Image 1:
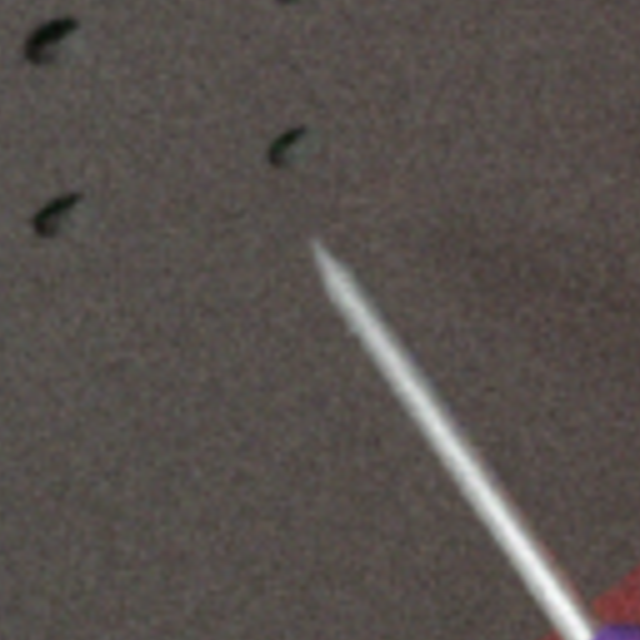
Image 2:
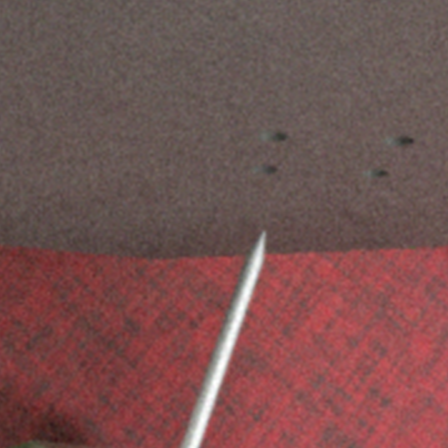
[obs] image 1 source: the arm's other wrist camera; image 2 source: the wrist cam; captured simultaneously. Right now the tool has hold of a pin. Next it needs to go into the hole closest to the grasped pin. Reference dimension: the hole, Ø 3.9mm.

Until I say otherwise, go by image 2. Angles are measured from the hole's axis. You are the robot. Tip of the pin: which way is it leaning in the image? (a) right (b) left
a
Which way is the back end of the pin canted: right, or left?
It's canted left.
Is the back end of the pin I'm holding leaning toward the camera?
No.
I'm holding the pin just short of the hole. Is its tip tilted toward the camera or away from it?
Toward the camera.
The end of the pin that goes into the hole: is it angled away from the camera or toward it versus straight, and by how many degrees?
Toward the camera, 12°
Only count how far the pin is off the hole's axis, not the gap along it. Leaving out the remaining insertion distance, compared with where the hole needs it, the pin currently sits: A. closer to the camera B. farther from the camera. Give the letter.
A
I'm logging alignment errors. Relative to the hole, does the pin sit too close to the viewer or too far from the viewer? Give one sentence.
It sits too close to the viewer.
